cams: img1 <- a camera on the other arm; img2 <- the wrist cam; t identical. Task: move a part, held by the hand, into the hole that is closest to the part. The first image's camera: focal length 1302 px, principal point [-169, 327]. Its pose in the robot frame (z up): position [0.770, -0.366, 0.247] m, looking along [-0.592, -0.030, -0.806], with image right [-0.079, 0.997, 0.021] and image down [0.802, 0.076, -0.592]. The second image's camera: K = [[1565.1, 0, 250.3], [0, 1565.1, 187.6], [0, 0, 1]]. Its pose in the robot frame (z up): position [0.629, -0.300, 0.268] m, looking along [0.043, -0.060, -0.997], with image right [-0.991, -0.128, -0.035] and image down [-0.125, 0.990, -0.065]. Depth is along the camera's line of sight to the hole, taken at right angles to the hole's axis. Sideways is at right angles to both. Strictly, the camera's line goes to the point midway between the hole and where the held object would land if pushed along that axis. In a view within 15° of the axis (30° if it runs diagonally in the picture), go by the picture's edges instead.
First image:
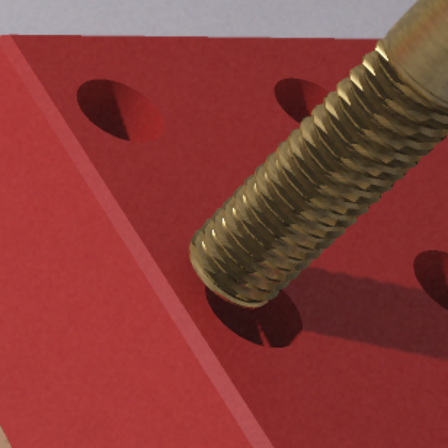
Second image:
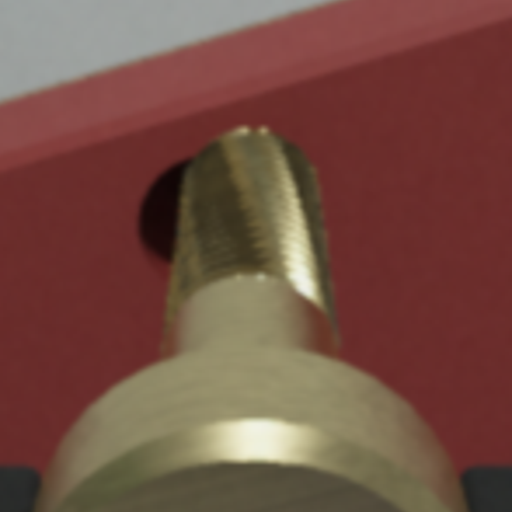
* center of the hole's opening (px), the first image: [253, 306]
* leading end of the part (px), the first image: [227, 271]
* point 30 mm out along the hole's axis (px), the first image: [362, 168]
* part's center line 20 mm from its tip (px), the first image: [312, 188]
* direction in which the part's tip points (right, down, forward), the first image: [-0.40, 0.58, 0.71]
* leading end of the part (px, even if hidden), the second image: [250, 191]
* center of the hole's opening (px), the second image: [209, 225]
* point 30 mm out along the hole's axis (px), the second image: [214, 292]
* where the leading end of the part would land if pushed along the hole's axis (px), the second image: [249, 187]
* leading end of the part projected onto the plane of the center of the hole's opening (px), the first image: [221, 280]
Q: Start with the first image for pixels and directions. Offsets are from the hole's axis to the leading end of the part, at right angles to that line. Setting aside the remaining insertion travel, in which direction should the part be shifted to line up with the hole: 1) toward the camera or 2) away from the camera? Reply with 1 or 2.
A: 1
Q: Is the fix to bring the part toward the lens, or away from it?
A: Toward the lens, 0.8 mm.
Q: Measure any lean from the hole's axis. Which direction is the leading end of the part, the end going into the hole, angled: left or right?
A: left
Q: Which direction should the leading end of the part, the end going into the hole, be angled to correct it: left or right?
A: right
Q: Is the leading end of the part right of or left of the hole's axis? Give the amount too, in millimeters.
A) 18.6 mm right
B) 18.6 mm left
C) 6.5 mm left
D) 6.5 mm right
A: C
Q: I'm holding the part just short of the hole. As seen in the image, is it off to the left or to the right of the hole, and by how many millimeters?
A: To the left, 6.5 mm
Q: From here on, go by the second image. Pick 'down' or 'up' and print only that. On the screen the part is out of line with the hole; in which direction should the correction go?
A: down
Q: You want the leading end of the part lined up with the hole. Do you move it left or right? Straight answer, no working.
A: left
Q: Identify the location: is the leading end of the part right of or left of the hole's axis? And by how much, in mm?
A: 4.8 mm right
